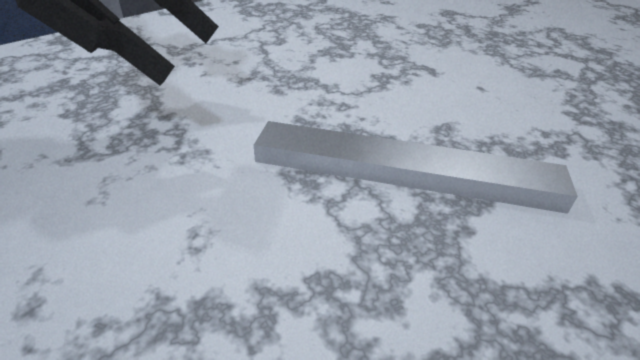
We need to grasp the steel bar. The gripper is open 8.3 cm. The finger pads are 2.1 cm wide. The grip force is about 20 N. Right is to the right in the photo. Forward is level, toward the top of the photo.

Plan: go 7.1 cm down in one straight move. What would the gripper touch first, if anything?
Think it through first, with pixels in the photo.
Path of the gripper's tip: [192, 53] to [204, 123]
Height above the table: 7.3 cm to 0.2 cm
After 6.5 cm, a finger hits the table at [175, 151].
Answer: The table
